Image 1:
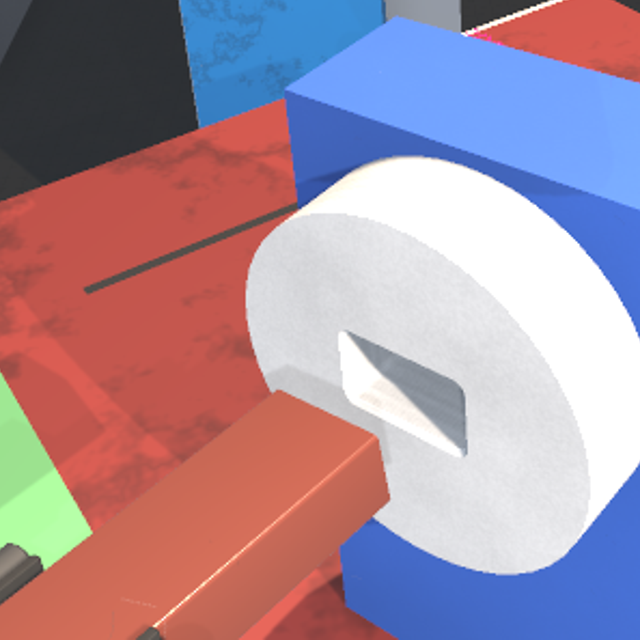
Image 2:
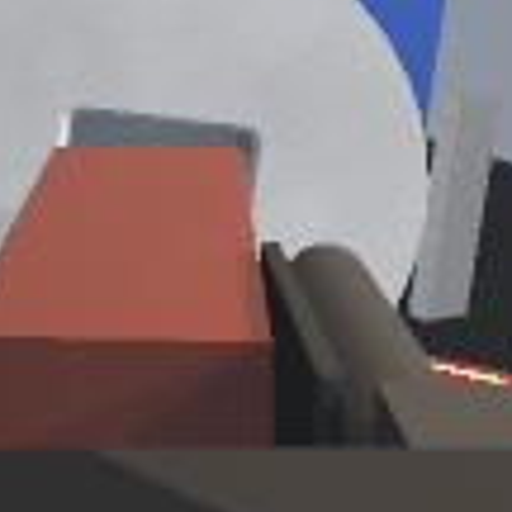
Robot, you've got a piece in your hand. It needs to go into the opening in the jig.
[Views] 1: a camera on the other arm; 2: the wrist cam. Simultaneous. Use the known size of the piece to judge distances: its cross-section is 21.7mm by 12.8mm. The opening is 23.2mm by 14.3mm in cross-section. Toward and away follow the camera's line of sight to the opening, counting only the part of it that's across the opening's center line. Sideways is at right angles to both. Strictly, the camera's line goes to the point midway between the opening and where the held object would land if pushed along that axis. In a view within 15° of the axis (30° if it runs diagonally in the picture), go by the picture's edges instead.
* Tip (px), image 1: (332, 443)
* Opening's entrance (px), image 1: (401, 393)
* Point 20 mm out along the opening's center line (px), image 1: (322, 468)
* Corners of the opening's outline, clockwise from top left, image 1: (342, 332), (459, 387), (462, 455), (349, 398)
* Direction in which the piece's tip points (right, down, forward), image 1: [0.69, -0.43, 0.59]
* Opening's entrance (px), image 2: (155, 179)
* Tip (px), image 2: (147, 201)
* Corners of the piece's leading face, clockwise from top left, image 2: (52, 145), (242, 148), (241, 257), (53, 254)
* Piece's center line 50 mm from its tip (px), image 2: (122, 353)
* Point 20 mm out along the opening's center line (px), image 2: (159, 220)
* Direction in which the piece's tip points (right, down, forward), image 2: [0.06, -0.13, 0.99]
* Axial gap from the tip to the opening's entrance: 16 mm
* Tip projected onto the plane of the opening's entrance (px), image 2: (145, 171)
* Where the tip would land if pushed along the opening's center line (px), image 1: (394, 385)
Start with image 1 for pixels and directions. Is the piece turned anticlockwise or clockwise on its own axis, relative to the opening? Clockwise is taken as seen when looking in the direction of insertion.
Anticlockwise
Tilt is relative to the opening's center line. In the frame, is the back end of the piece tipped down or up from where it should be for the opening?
up
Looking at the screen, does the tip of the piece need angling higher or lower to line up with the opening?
Higher
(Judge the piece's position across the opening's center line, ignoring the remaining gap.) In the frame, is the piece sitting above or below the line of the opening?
Above
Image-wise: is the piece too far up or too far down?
Too far up
